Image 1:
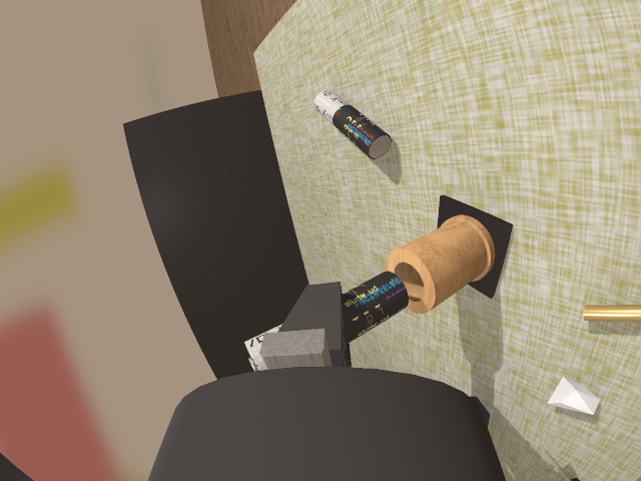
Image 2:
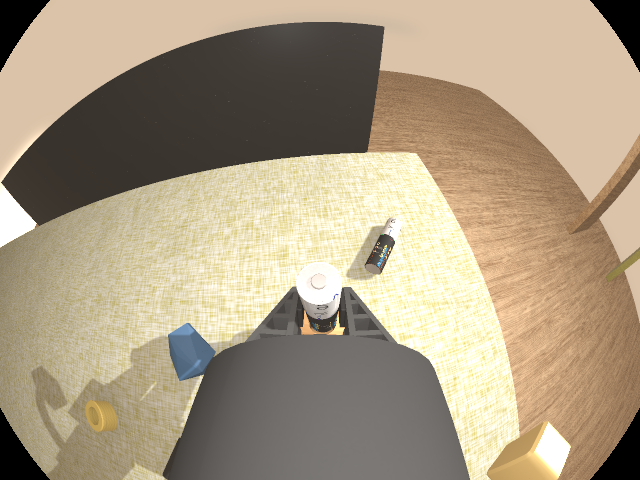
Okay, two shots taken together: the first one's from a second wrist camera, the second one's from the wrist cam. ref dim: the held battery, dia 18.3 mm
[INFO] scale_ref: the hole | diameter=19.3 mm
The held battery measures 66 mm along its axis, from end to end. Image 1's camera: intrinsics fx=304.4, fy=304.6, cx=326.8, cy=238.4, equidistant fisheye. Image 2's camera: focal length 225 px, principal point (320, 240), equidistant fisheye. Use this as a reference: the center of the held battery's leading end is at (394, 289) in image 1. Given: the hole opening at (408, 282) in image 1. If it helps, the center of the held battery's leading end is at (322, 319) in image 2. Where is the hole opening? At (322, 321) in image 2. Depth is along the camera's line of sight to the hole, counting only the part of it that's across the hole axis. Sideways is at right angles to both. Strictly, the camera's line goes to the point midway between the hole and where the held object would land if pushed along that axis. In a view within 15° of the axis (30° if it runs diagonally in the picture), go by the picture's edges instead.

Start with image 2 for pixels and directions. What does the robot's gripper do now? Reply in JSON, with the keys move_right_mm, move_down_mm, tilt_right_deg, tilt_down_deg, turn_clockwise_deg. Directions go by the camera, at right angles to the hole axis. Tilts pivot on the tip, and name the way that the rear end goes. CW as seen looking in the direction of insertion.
{"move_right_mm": -0.2, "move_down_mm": 0.0, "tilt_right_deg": 2, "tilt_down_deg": 0, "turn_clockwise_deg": 0}
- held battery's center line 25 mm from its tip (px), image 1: (347, 317)
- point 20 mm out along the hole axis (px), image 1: (374, 301)
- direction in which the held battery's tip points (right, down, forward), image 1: [0.84, -0.36, 0.40]
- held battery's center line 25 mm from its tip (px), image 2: (321, 309)
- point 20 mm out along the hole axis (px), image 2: (322, 315)
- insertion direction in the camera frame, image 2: [0.00, 0.54, 0.84]
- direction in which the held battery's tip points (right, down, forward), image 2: [0.04, 0.55, 0.84]
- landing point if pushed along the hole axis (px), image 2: (322, 321)
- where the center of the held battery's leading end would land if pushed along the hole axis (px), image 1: (408, 281)
